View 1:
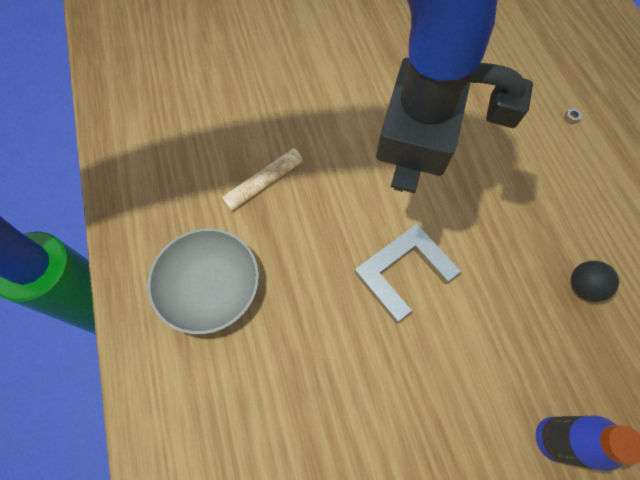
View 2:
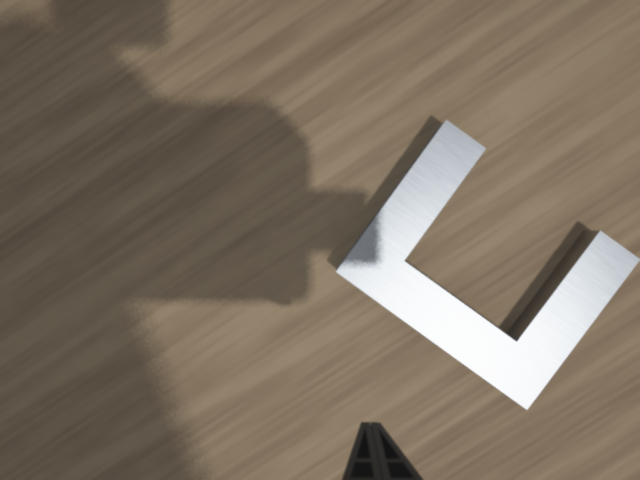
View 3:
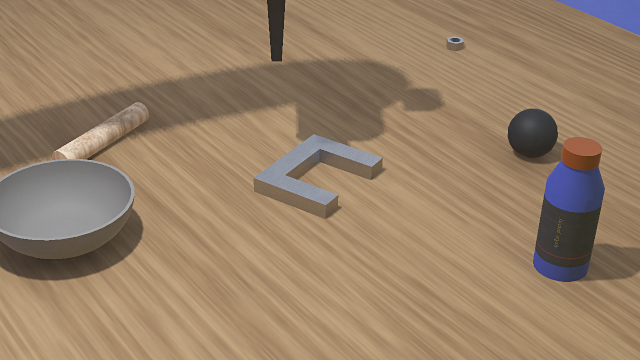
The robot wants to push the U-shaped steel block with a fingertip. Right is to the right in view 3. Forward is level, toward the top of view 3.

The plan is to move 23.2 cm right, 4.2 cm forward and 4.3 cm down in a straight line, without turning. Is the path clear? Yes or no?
Yes
